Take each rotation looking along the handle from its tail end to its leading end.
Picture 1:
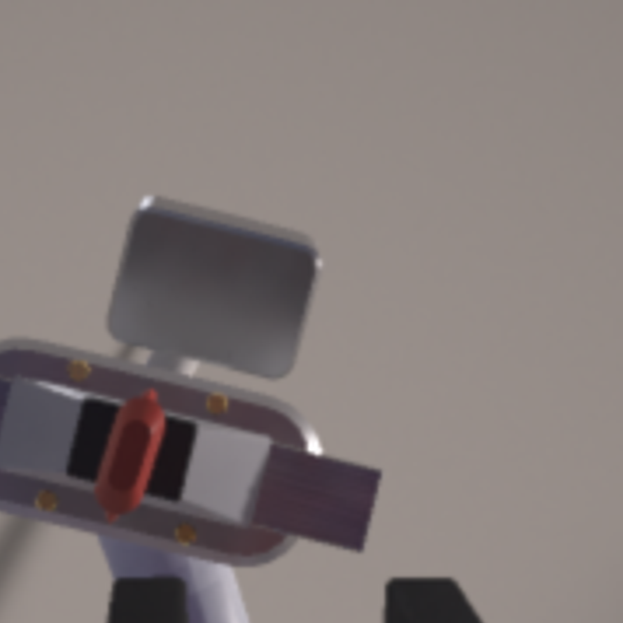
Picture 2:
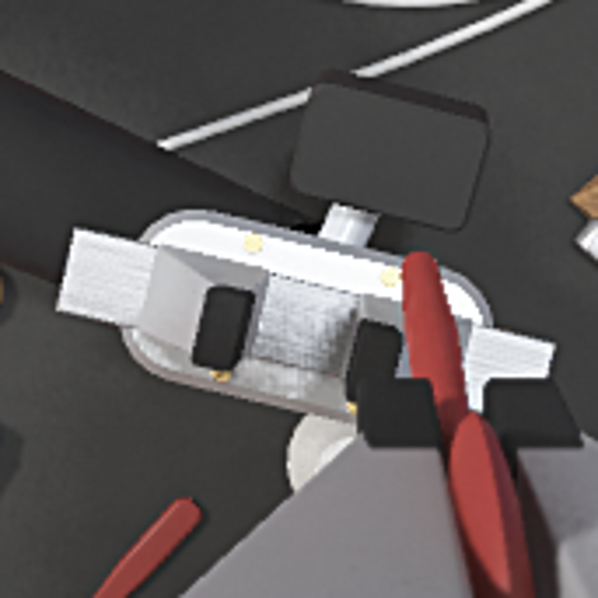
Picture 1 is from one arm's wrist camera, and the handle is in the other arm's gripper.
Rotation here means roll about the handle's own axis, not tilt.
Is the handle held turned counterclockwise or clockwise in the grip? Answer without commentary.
Counterclockwise
